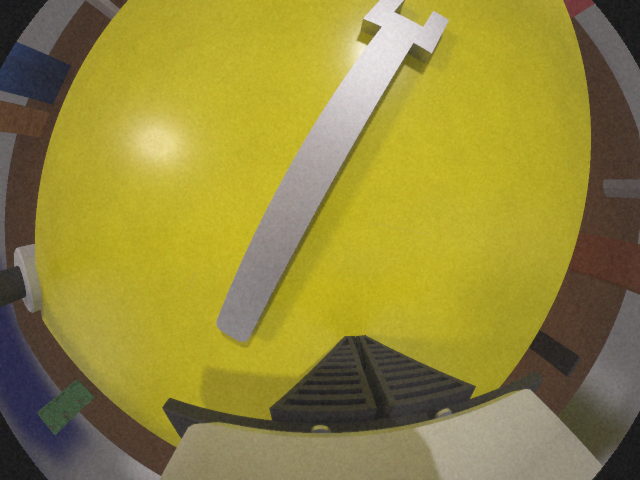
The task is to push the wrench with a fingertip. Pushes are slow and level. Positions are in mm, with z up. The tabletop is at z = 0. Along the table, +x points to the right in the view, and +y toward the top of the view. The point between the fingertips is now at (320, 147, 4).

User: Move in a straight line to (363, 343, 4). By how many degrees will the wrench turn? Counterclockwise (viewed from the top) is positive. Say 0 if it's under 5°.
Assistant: 12

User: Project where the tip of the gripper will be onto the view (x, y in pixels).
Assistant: (417, 12)

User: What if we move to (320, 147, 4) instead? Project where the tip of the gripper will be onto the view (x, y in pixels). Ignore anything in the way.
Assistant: (354, 341)
